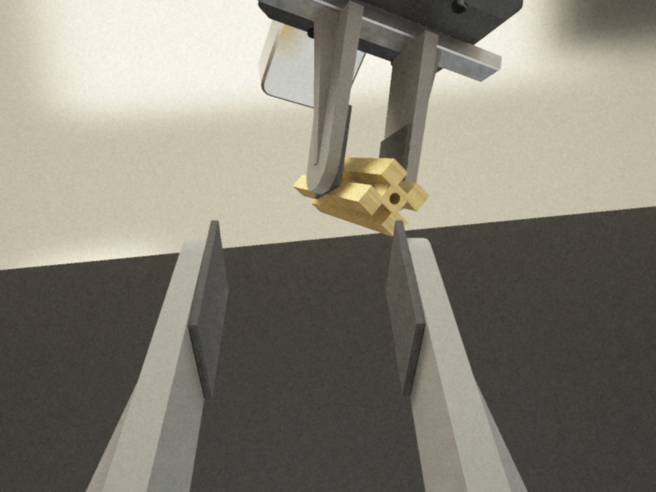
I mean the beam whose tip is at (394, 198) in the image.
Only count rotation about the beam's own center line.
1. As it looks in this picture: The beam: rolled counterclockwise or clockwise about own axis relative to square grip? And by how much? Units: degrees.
clockwise, 28°
